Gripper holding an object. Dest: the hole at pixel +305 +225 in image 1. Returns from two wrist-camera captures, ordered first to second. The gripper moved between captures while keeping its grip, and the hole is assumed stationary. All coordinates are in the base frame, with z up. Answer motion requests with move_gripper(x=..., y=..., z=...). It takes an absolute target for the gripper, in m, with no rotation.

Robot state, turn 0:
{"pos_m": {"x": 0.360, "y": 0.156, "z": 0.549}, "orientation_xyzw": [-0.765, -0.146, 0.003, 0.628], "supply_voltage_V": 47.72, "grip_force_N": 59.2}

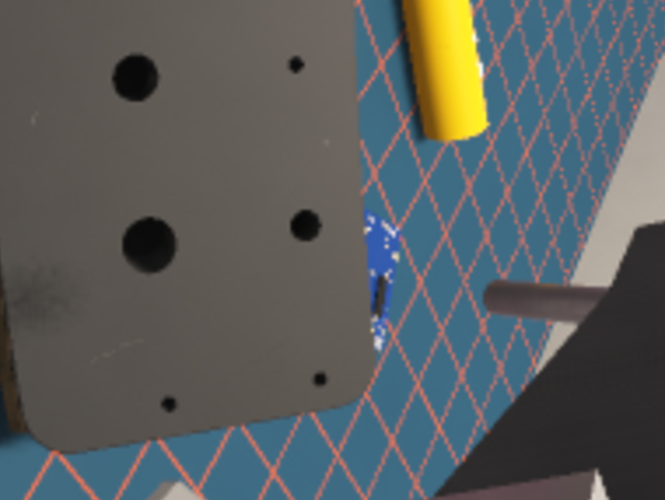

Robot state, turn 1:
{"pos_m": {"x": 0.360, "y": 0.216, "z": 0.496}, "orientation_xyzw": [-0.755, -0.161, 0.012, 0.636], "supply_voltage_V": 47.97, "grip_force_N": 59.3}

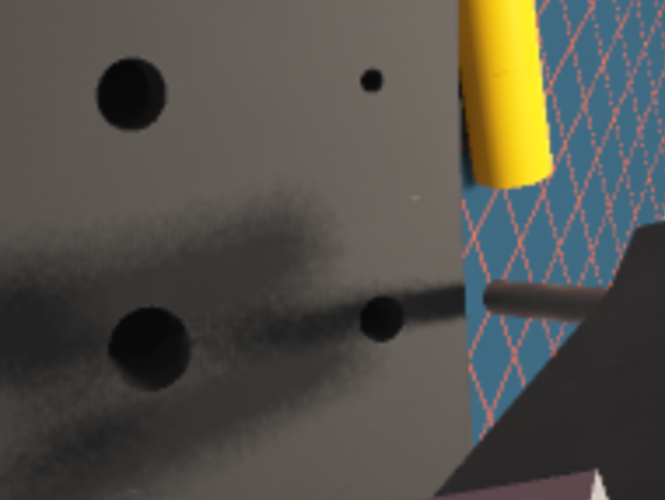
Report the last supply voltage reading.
47.97 V
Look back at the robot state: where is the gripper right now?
{"x": 0.360, "y": 0.216, "z": 0.496}
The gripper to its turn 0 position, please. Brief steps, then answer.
Now at {"x": 0.360, "y": 0.216, "z": 0.496}
Move by {"x": 0.000, "y": -0.060, "z": 0.053}
x: 0.360 + 0.000 = 0.360
y: 0.216 - 0.060 = 0.156
z: 0.496 + 0.053 = 0.549
=> move_gripper(x=0.360, y=0.156, z=0.549)
